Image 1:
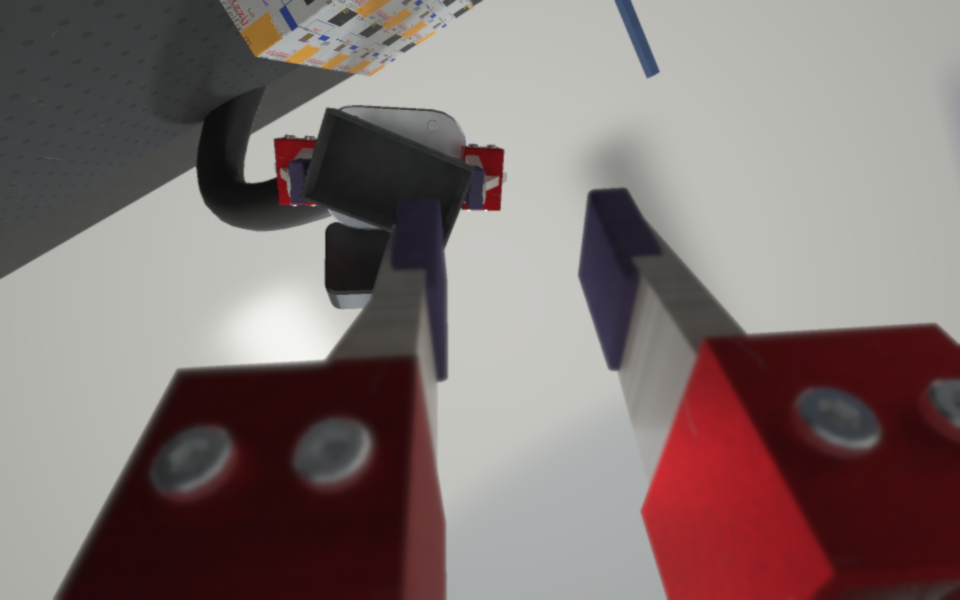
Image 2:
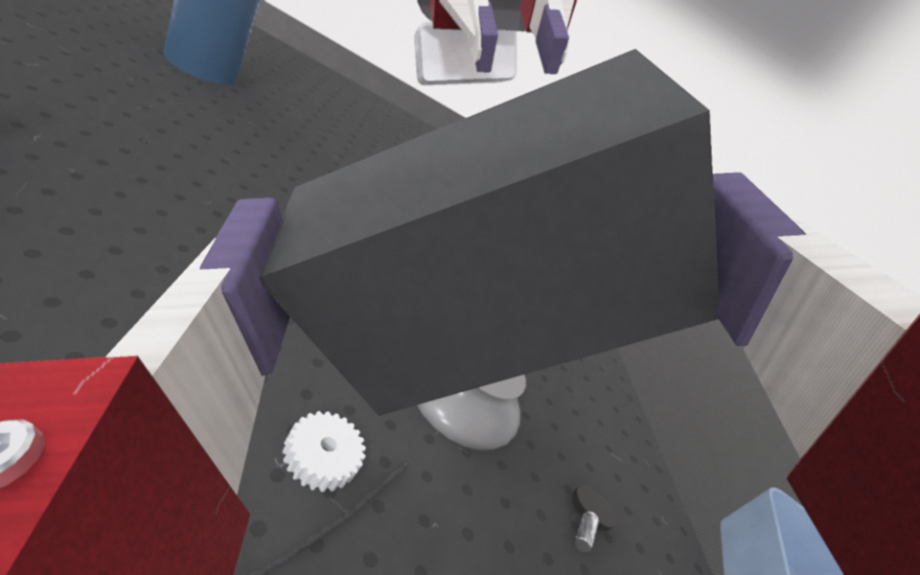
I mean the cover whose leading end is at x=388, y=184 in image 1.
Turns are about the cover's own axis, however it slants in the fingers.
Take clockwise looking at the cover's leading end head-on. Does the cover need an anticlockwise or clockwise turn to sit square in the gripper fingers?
anticlockwise
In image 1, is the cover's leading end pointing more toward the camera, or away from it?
toward
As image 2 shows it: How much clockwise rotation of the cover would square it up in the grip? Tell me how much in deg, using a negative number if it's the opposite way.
20
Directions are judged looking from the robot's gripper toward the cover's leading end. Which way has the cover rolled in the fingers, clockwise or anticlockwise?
anticlockwise
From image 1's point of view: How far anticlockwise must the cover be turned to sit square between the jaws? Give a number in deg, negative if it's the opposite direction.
20
